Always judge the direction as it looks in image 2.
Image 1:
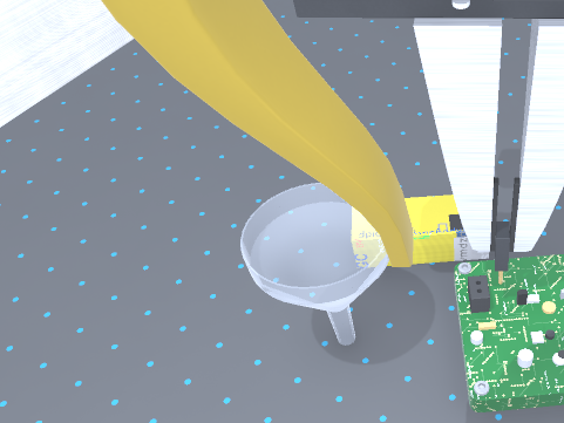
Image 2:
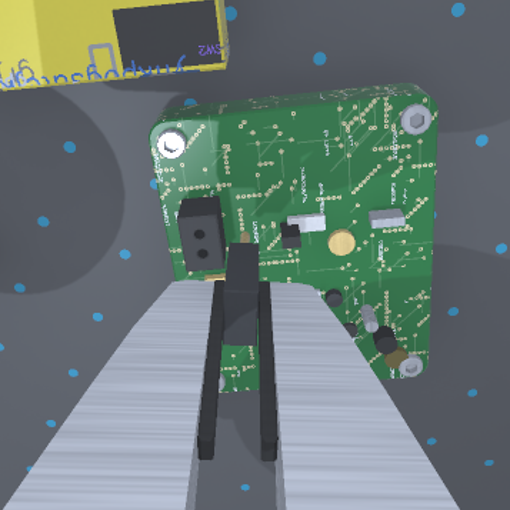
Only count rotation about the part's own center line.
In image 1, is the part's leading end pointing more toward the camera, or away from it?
Away
